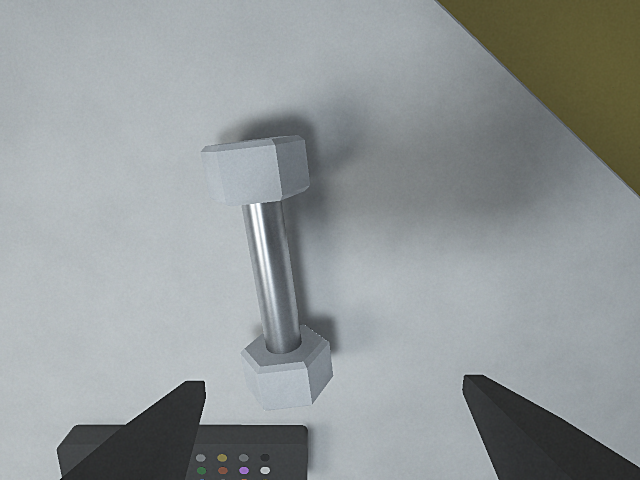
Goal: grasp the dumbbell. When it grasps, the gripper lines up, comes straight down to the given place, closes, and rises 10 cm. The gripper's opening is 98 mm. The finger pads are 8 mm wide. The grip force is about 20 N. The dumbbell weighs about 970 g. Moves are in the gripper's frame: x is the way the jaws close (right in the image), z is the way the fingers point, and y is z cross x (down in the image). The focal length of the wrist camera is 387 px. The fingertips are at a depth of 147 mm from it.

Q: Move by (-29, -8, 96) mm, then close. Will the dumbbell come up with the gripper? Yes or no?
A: No

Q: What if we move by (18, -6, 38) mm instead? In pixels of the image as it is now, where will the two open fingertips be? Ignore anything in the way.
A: (263, 325) and (470, 321)

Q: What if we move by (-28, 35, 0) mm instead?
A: (142, 464) and (386, 457)
